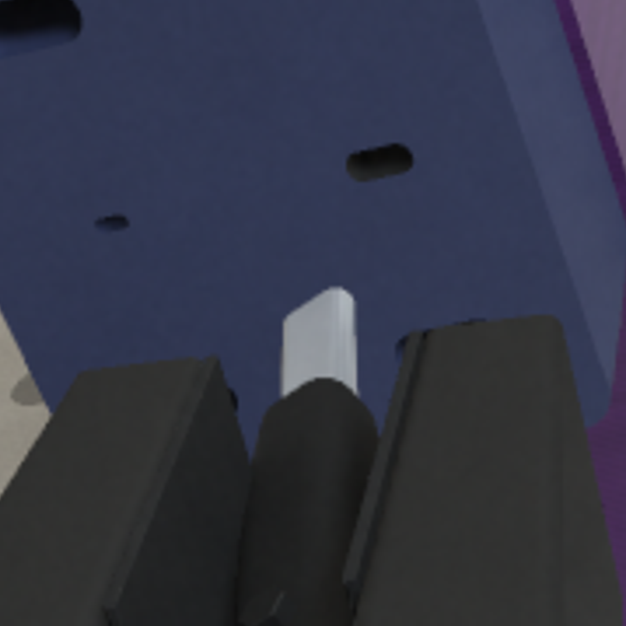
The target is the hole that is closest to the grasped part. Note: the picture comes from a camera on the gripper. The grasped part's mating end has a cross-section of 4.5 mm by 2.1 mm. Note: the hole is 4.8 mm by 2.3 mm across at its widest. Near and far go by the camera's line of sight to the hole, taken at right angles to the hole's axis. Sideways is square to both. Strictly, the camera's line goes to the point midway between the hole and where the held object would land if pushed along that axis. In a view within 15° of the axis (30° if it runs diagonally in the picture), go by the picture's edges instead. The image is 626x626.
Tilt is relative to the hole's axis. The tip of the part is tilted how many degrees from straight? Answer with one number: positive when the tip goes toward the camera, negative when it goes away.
-6°

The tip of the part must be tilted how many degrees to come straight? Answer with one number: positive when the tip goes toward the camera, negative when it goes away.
+6°

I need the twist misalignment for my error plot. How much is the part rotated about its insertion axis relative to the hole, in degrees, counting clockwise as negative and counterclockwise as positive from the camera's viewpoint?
18°

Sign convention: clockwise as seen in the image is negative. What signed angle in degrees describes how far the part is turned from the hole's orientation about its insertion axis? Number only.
18

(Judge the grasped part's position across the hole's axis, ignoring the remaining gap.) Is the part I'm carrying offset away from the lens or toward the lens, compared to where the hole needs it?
It's offset toward the lens.

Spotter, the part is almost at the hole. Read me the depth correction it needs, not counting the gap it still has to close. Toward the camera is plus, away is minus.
-3.2 mm

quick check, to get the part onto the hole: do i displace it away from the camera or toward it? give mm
away from the camera, 3.2 mm

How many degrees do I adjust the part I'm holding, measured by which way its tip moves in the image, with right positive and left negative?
9°

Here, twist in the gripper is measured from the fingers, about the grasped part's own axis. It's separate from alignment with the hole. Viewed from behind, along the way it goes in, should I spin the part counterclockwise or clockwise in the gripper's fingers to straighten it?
clockwise
